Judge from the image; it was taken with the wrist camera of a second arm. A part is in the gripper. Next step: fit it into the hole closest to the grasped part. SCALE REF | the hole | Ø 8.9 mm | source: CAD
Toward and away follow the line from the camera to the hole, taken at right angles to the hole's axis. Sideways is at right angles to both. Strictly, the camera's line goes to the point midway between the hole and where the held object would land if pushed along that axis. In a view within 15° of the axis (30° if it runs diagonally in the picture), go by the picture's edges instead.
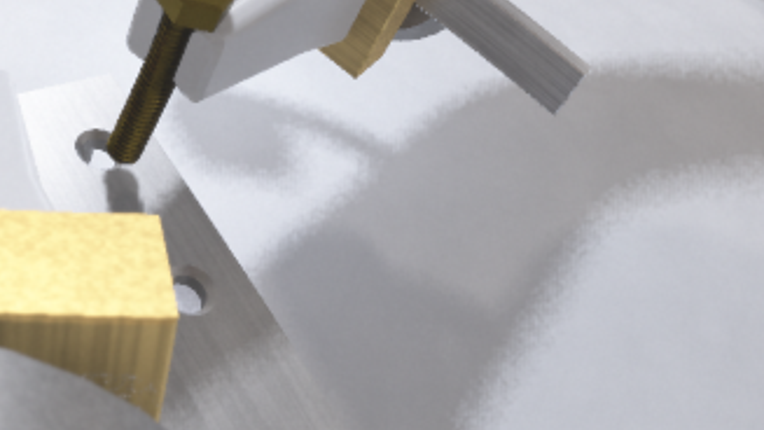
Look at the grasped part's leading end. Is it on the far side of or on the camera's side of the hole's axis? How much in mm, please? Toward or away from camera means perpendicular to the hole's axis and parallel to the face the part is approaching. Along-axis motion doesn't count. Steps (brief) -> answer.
Tip at [123, 151], hole at [101, 149]
Gap along the axis ≈ 4.4 mm
Pushed straight in, it lands at [118, 164]
Its miss has a component of 8.4 px towards the camera
Scale that way ≈ 3.34 px/mm
Offset = 8.4 / 3.34 = 2.5 mm
=> 2.5 mm to the camera's side
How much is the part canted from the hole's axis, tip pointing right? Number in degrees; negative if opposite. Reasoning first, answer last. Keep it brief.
Tip at [123, 151]
30 mm back along its center line: [167, 56]
If it were straight, that would be at [161, 51]
The difference has a component of 7.7 px right
At about 5.23 px/mm, that's 7.7 / 5.23 = 1.5 mm
Its rear end leans asin(1.5 / 30) = 3° that way, so its tip points left
=> -3
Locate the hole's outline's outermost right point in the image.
[119, 156]
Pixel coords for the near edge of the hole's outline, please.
[95, 163]
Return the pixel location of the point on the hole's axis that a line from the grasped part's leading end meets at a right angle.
[105, 136]
